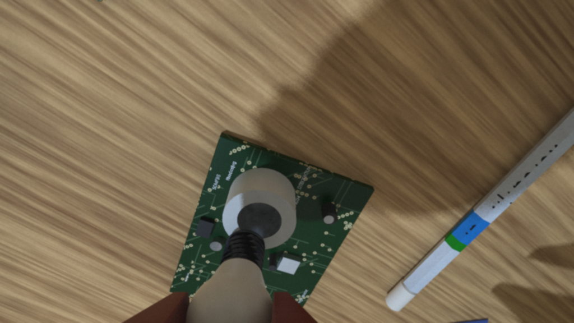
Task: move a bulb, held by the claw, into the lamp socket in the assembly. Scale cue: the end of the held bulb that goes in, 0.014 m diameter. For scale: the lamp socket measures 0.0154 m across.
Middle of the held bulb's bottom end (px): [246, 243]
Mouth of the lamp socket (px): [259, 221]
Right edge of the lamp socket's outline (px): [281, 224]
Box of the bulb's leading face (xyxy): [227, 228, 265, 258]
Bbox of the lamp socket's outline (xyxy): [237, 202, 281, 238]
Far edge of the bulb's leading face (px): [244, 257]
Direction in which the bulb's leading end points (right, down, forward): [0.03, -0.47, 0.88]
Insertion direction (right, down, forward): [0.00, -0.46, 0.89]
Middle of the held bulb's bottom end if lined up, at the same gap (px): [259, 224]
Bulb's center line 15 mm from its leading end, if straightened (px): [240, 277]
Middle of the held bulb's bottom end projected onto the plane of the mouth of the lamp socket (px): [246, 240]
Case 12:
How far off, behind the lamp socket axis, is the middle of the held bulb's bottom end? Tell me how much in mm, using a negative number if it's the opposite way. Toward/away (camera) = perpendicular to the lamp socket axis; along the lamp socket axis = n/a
+9.2
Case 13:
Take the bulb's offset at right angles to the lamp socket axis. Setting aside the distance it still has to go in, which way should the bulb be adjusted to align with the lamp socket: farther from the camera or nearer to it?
Nearer
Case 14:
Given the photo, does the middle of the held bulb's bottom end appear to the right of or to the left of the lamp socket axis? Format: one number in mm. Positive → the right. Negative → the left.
-3.5
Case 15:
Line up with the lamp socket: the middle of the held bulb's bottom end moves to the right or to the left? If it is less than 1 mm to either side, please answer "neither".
Right
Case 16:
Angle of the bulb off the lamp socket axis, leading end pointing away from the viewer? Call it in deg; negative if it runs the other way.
-1
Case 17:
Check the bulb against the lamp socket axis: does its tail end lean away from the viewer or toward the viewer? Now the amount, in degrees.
1° away
